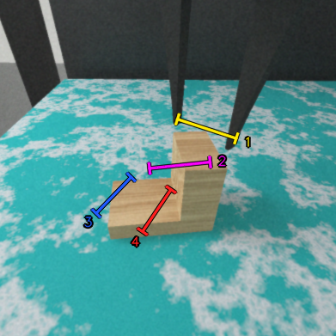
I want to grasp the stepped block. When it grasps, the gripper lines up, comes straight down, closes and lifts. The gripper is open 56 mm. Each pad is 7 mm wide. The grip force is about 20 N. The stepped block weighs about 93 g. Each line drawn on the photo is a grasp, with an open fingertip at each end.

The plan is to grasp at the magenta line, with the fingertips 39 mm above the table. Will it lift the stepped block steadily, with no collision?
Yes
